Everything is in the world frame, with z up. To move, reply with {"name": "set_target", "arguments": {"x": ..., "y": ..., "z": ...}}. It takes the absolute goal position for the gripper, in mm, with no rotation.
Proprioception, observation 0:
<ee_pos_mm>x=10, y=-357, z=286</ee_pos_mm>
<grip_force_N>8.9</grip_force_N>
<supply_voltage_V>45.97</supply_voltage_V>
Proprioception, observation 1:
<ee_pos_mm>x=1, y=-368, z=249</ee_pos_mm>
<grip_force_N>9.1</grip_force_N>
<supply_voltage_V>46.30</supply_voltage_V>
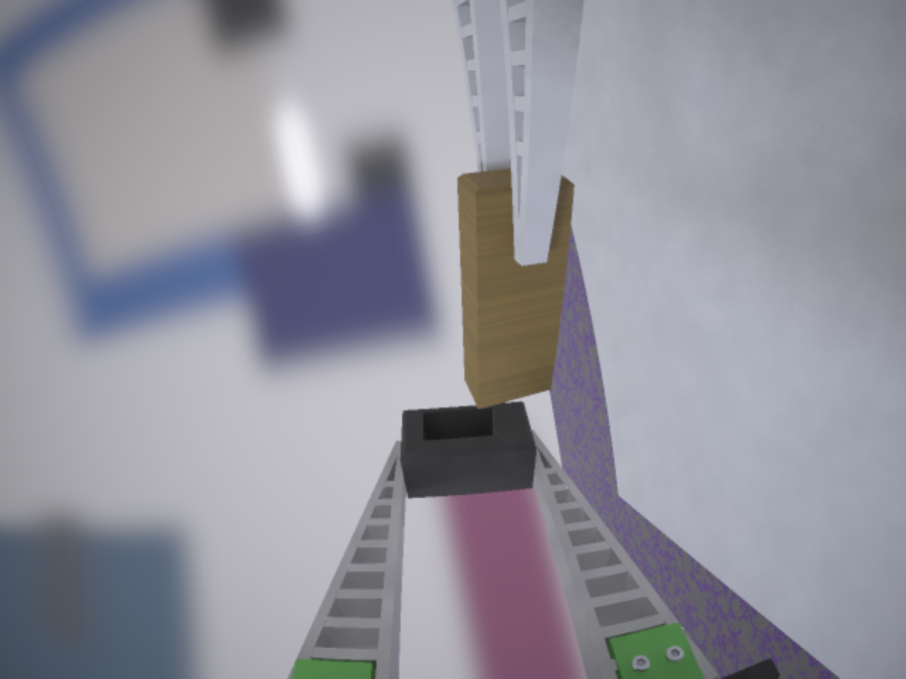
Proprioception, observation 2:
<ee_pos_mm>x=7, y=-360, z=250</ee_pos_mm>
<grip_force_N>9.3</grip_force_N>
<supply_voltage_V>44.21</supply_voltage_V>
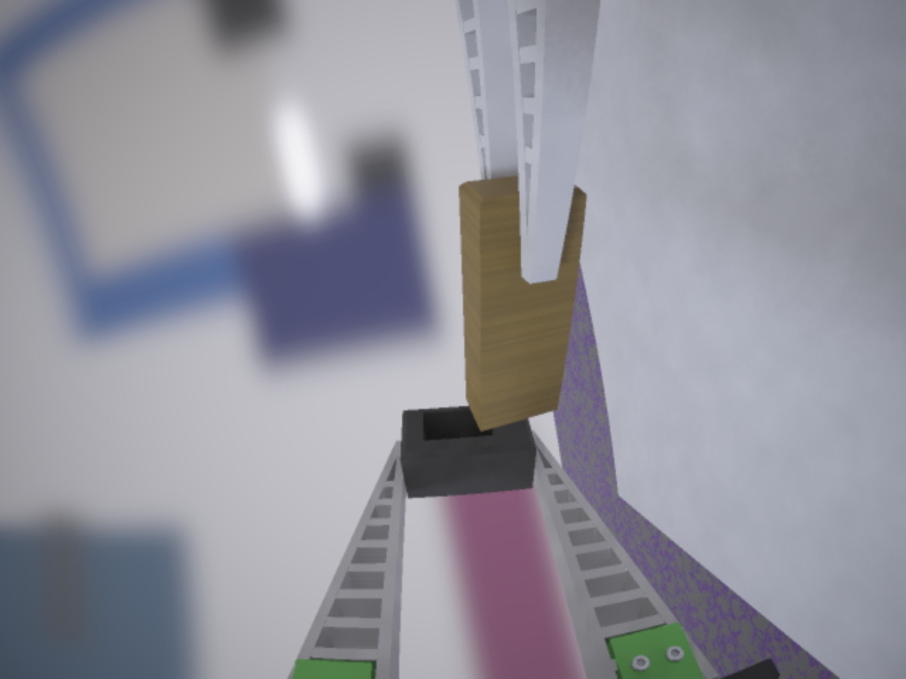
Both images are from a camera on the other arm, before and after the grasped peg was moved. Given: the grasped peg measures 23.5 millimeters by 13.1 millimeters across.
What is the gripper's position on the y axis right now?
-360

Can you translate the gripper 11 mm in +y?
{"name": "set_target", "arguments": {"x": 7, "y": -349, "z": 250}}

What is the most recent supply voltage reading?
44.21 V

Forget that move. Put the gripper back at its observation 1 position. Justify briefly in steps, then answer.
Now at x=7, y=-360, z=250
Move by x=-6, y=-8, z=-1
x: 7 - 6 = 1
y: -360 - 8 = -368
z: 250 - 1 = 249
Answer: {"name": "set_target", "arguments": {"x": 1, "y": -368, "z": 249}}
